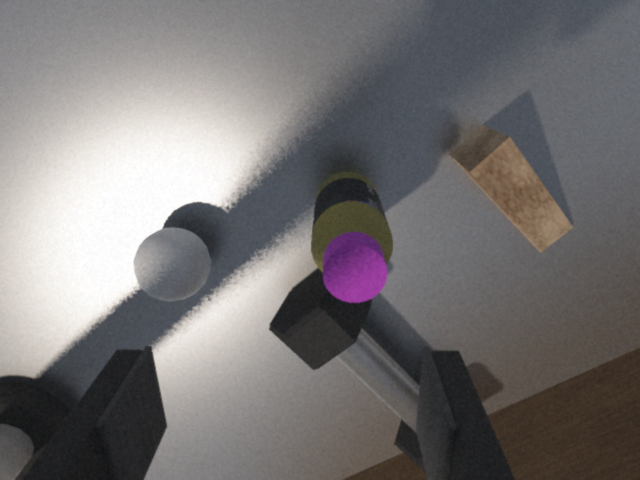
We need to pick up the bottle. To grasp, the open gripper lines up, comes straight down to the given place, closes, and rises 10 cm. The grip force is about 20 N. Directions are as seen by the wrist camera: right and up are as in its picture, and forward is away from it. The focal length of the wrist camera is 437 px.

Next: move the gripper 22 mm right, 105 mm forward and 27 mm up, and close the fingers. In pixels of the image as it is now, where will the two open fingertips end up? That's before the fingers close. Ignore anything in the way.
[288, 256] and [416, 256]

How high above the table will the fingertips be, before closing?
82 mm

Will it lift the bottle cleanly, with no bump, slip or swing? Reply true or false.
true

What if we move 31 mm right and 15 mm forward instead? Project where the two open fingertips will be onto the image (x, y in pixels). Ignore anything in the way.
[298, 368] and [525, 369]

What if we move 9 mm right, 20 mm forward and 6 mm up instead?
[219, 342] and [436, 343]
